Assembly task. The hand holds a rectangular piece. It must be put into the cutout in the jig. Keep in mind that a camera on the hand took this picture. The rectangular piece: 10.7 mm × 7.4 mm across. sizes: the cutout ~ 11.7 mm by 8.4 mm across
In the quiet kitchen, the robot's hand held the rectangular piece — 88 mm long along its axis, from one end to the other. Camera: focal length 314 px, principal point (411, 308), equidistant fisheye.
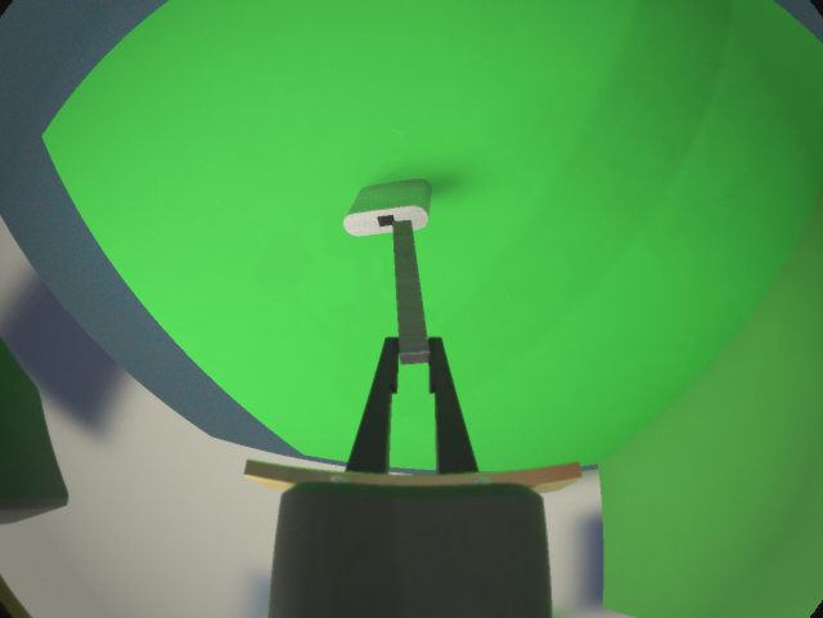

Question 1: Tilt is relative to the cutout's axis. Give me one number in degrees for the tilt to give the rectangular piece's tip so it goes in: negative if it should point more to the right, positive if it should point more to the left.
-10°

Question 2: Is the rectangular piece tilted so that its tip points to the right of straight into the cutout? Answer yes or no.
no

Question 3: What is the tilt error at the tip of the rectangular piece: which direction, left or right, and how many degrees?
Left, 10°

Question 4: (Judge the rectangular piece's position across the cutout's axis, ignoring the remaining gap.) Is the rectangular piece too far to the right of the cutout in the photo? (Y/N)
Y

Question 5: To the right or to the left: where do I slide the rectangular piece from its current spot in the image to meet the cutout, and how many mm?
To the left, 10.2 mm

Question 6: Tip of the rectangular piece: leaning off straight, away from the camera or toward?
Away

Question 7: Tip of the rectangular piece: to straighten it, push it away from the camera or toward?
Toward

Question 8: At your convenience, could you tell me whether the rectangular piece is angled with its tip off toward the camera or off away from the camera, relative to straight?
Away

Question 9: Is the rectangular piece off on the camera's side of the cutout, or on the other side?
the camera's side

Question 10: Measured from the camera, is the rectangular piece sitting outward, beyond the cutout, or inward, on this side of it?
Inward

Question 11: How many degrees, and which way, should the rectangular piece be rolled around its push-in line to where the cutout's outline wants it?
10° counterclockwise.
